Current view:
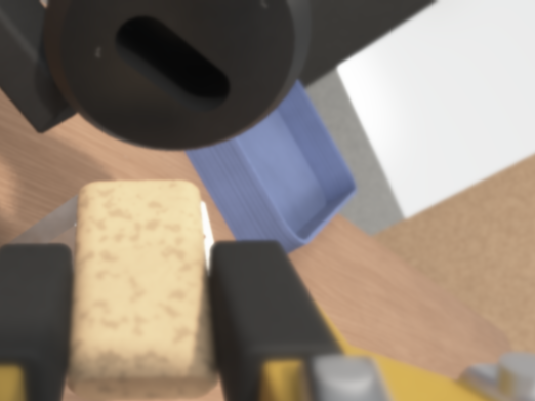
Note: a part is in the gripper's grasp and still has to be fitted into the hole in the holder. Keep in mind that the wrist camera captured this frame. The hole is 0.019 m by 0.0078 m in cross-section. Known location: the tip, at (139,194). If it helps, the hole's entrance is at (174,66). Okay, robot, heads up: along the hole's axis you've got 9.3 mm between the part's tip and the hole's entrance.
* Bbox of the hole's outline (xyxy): [114, 16, 230, 111]
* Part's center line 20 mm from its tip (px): (141,301)
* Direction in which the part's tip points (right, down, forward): [-0.02, -0.80, 0.60]
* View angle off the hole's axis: 33.5°
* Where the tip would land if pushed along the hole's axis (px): (139,153)
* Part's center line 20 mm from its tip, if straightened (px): (137,300)

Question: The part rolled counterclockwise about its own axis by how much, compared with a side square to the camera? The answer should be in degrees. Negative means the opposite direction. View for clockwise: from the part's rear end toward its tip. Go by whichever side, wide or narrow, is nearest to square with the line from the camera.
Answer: -0.1

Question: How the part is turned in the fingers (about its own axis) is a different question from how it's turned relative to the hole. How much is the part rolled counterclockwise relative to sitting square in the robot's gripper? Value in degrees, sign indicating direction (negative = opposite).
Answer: 0.0

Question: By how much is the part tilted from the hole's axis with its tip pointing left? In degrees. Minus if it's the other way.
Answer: 1.4

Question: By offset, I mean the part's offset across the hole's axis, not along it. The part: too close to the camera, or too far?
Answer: Too far

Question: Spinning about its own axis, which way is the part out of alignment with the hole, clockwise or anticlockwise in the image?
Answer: It's out anticlockwise.

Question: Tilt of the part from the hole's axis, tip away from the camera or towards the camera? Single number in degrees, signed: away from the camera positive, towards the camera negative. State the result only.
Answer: -0.3

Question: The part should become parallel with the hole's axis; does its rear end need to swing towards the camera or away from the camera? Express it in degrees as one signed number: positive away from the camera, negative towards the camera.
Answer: -0.3
